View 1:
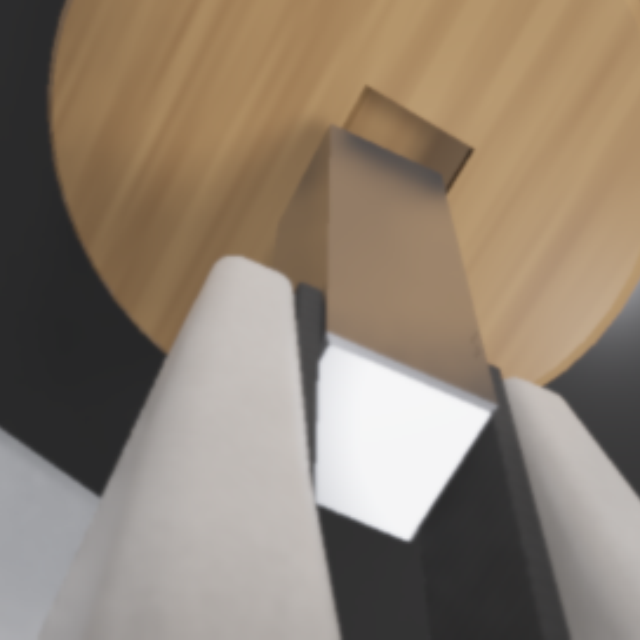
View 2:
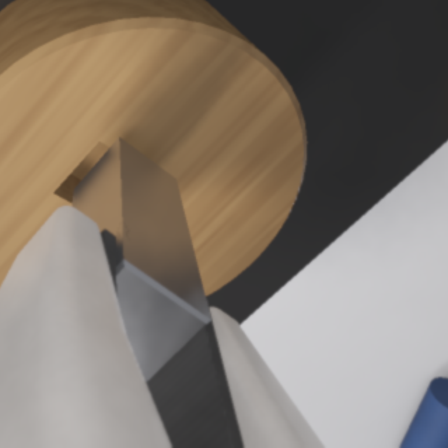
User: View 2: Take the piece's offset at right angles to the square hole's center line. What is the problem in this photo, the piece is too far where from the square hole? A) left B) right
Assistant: B
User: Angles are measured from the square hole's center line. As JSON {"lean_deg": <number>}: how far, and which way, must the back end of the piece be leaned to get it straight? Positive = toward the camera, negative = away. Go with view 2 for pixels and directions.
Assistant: {"lean_deg": -14}
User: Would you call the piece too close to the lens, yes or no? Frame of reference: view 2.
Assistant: Yes
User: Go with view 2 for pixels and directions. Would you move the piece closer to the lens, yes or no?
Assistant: No
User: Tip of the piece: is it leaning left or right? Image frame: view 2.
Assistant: Right.
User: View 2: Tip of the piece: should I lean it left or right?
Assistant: Left.
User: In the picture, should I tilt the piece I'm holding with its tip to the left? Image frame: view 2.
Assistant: Yes
